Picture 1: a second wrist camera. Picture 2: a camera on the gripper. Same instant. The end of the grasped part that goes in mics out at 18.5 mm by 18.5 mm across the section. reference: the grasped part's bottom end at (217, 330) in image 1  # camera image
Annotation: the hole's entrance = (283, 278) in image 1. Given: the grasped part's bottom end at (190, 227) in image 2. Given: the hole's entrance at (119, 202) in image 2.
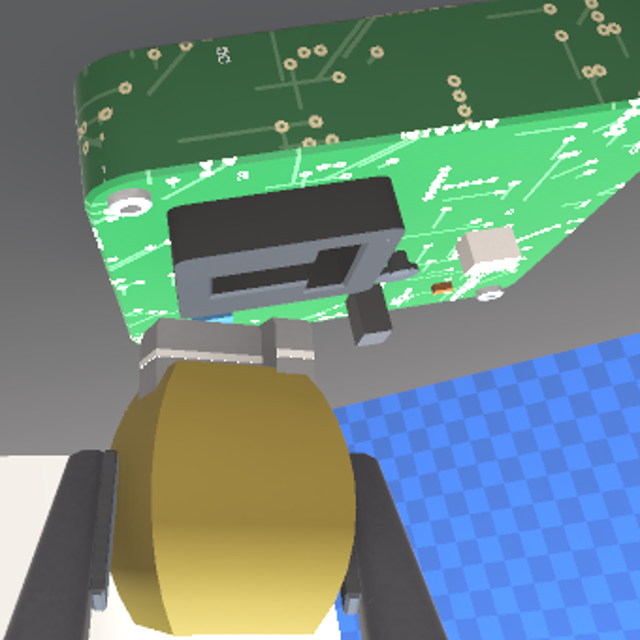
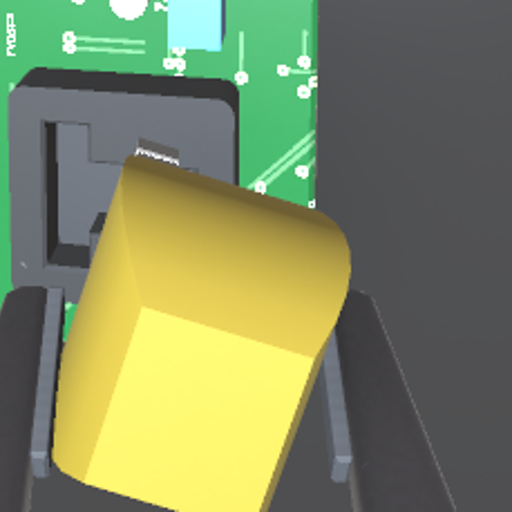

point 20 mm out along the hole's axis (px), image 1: (315, 436)
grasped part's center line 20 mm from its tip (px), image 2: (194, 330)
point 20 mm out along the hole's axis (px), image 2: (79, 292)
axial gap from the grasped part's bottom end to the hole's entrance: 5.4 mm
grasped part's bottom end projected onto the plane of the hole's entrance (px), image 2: (196, 205)
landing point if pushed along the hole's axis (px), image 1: (211, 289)
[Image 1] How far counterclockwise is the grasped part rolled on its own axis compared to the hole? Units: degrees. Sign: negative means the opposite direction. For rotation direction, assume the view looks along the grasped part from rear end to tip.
-17
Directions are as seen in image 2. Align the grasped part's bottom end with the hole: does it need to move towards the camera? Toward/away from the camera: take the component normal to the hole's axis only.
no
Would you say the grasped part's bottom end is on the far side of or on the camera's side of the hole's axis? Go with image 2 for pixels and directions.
camera's side
